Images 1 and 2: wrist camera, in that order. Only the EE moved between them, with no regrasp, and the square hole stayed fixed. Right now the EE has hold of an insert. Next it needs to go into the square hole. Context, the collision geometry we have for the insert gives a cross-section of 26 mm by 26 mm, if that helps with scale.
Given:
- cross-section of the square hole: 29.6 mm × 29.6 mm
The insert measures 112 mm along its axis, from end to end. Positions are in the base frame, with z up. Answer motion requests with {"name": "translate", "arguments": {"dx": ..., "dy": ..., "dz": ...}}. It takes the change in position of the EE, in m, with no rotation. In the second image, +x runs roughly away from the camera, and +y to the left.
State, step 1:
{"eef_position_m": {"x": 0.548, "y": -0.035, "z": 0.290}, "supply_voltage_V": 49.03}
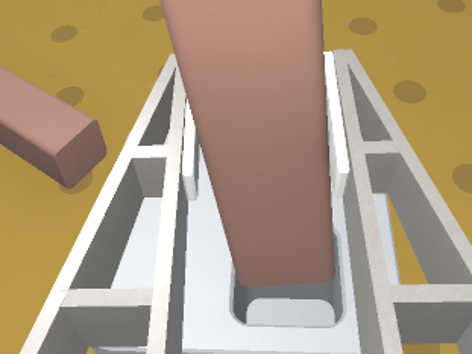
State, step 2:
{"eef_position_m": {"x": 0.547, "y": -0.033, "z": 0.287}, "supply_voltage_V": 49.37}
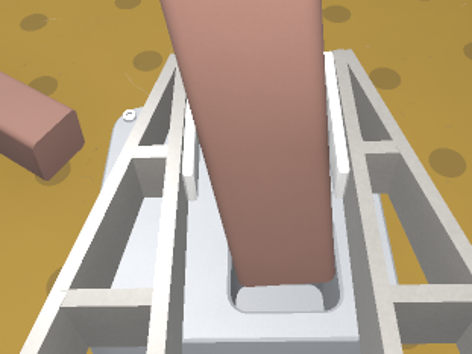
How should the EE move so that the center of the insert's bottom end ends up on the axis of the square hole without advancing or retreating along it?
{"name": "translate", "arguments": {"dx": -0.001, "dy": 0.000, "dz": 0.000}}
